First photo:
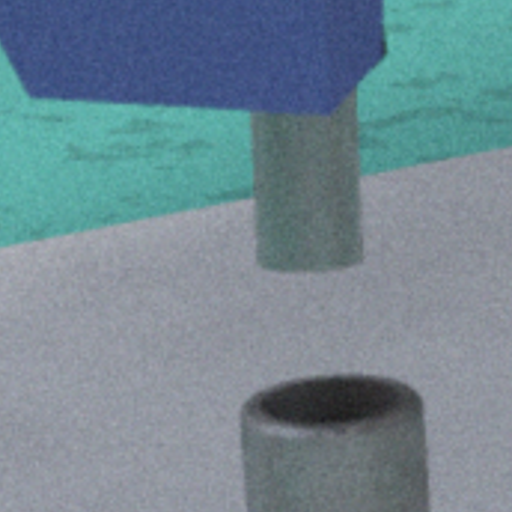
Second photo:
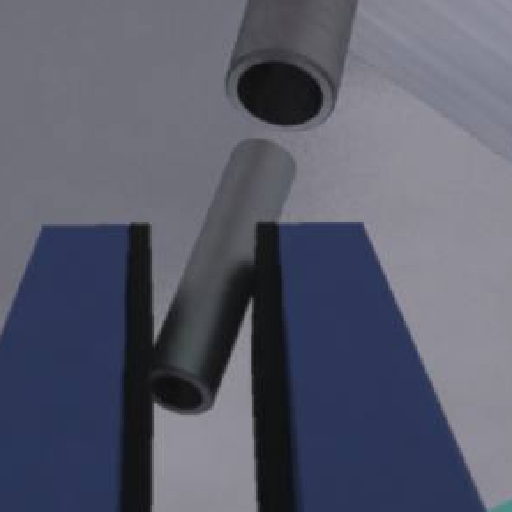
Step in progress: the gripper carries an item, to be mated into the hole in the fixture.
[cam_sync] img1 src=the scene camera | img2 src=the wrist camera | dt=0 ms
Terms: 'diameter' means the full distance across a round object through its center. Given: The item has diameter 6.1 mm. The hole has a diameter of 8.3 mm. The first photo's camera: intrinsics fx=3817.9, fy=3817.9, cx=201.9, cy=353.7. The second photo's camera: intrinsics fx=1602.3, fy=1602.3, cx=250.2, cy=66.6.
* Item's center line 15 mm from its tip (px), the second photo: x=216, y=287
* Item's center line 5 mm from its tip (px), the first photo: x=306, y=176

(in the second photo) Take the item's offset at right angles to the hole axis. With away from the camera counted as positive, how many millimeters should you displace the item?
-1 mm

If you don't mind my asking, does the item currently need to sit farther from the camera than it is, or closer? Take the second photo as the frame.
closer
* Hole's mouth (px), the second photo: x=279, y=94
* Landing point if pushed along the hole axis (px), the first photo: x=319, y=400
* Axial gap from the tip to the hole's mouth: 8 mm
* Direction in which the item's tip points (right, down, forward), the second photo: [0.27, -0.66, 0.70]
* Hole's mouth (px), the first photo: x=330, y=400

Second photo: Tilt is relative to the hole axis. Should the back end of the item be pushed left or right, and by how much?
Right, 5°

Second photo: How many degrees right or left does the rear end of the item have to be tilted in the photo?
5° right.
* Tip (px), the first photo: x=309, y=261
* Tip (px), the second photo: x=263, y=162
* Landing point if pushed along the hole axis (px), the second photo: x=279, y=99
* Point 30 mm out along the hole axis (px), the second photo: x=216, y=346

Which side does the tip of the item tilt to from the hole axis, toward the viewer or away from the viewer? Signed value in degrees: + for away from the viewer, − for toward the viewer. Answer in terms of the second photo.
-1
